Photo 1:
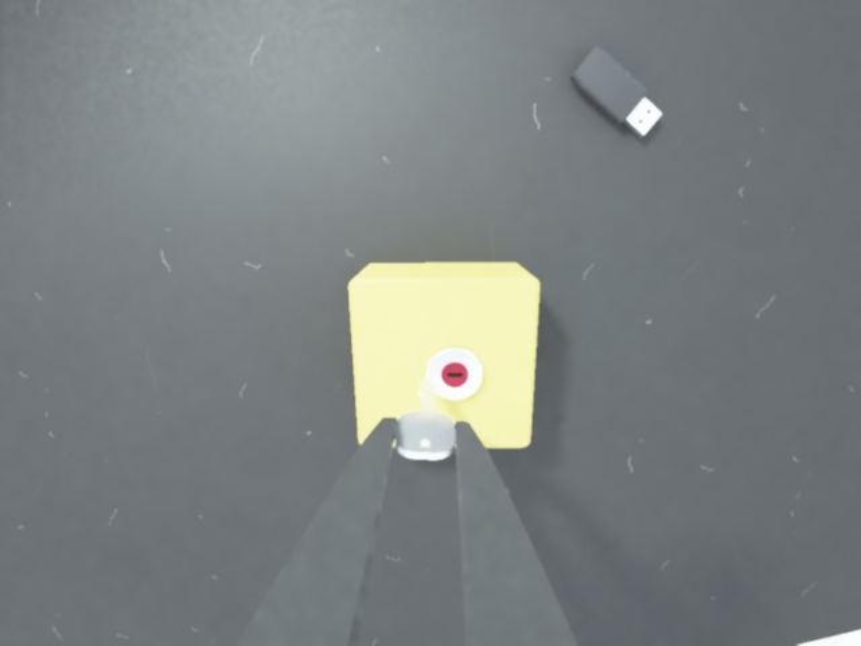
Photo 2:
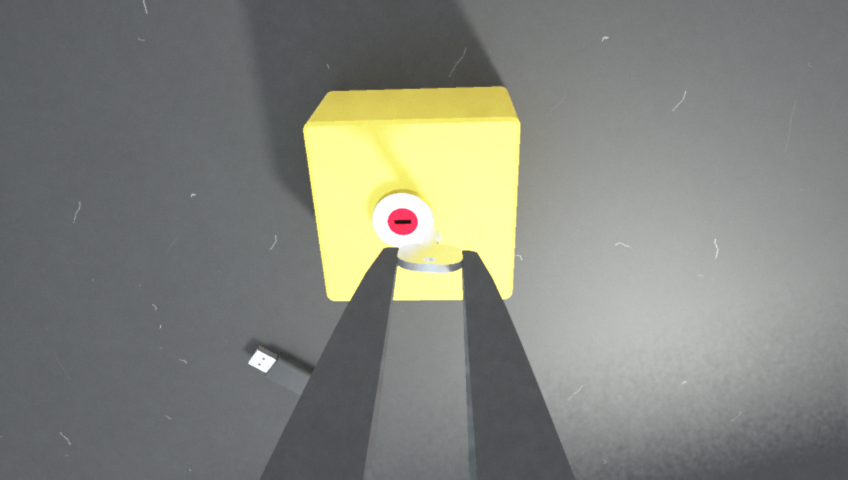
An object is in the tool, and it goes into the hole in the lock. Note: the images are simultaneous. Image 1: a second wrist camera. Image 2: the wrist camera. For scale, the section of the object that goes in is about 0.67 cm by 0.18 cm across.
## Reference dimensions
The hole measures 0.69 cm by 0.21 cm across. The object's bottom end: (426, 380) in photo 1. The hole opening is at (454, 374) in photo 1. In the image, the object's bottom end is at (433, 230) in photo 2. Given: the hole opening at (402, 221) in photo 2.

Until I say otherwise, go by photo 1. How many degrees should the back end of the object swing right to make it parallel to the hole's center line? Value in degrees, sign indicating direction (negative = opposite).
0
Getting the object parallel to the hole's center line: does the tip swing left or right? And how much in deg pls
0°
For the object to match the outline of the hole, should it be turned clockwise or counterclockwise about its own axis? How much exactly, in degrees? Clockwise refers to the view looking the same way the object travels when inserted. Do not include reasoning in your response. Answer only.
counterclockwise, 4°
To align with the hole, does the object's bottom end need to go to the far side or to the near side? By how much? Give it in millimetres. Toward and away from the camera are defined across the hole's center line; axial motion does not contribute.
far side, 1 mm
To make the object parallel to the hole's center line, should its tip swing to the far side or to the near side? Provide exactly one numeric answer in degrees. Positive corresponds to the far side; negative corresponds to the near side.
12
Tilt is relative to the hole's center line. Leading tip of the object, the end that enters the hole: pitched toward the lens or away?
Toward the lens
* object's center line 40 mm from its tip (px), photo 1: (424, 449)
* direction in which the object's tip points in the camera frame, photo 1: [0.00, -0.47, 0.88]
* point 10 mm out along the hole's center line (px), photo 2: (401, 233)
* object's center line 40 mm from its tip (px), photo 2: (429, 264)
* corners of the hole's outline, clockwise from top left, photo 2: (394, 219), (411, 219), (411, 224), (394, 224)
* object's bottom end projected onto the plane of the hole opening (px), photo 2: (433, 222)
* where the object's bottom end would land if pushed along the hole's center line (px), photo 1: (427, 373)
